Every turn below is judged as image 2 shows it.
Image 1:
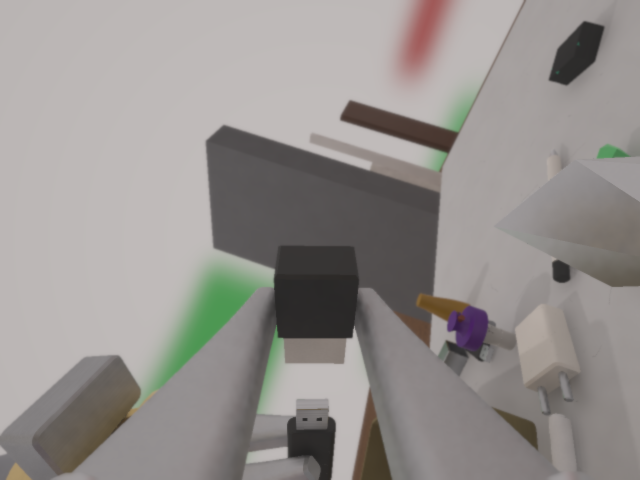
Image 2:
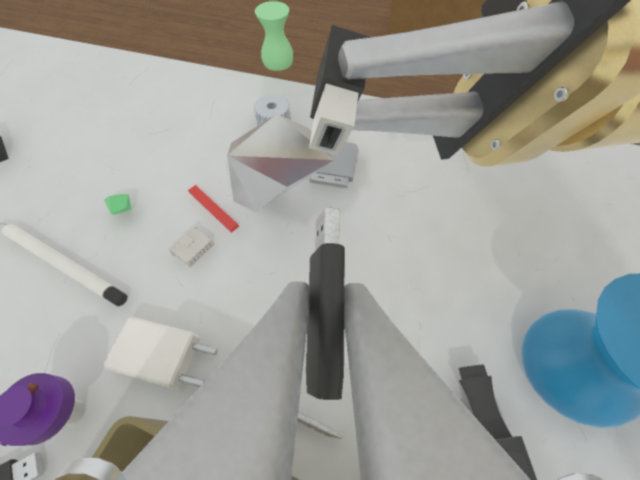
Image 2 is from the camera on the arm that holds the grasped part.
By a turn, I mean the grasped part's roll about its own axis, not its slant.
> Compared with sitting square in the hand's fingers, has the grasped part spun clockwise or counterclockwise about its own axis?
clockwise
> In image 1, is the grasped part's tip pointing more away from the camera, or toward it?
toward
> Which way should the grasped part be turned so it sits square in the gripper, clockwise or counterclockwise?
counterclockwise
